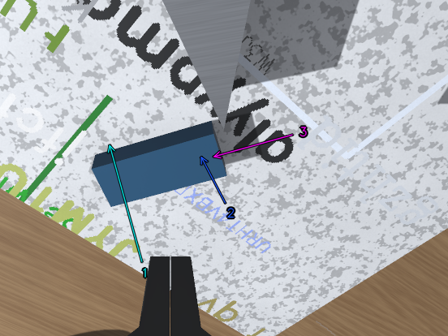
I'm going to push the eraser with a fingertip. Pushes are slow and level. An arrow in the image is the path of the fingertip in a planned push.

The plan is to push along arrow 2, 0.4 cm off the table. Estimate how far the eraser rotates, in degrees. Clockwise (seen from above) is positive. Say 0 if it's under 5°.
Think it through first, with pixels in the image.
The push goes from (225, 203) to (201, 157).
In the image, it goes mostly up.
The center of mass is at (159, 165).
The push's line passes right of the center of mass.
Pushing up, right of the center of mass, turns it counterclockwise.
Answer: -26
